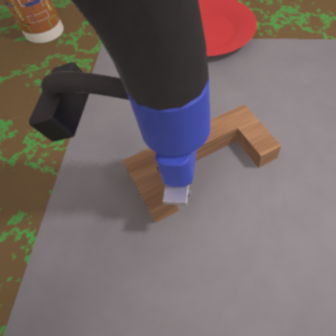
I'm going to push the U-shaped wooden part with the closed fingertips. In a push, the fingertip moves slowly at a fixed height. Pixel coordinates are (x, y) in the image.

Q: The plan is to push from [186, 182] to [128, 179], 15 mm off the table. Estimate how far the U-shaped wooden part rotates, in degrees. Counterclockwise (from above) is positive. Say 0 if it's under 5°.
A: -25
